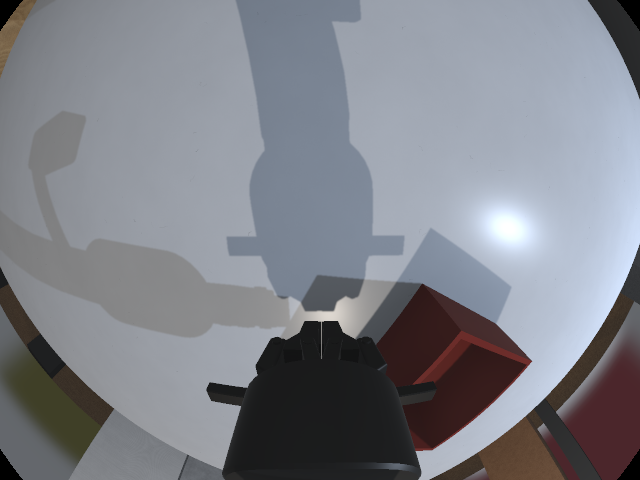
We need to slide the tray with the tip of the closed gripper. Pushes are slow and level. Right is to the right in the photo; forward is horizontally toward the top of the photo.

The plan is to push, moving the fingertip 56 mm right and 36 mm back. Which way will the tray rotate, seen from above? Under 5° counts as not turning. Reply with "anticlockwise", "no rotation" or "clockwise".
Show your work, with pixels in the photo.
The push goes from [321, 337] to [403, 371].
In the photo, it goes mostly right.
The center of mass is at [429, 378].
The push's line passes through the center of mass.
Pushing right, through the center of mass, slides it with almost no turn.
Answer: no rotation

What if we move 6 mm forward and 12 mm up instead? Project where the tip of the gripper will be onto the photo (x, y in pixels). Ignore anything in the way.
[321, 342]

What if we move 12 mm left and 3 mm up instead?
[299, 339]

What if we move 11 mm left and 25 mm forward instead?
[301, 299]

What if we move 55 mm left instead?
[230, 332]
